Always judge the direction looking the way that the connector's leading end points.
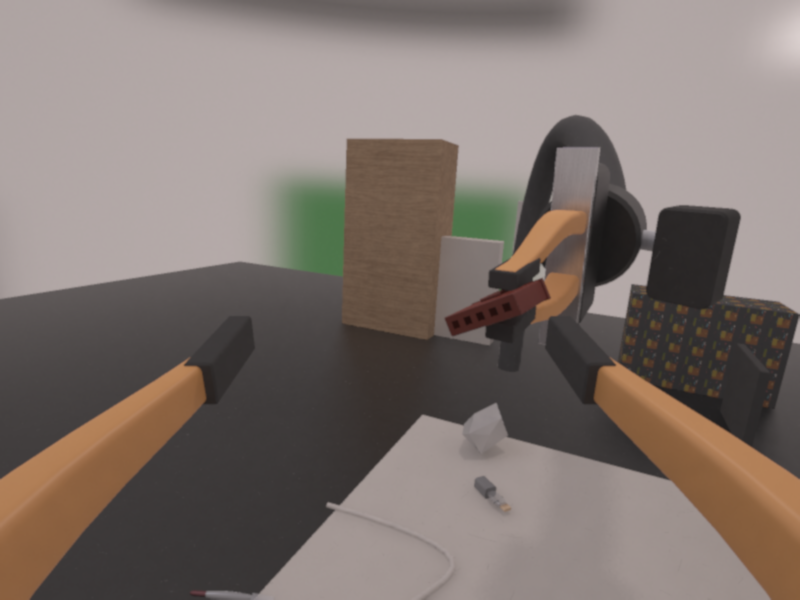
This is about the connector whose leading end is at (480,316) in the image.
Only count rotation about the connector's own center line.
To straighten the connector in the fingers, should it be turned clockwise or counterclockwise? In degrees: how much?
29° counterclockwise
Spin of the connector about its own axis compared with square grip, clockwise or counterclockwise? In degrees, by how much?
29° clockwise
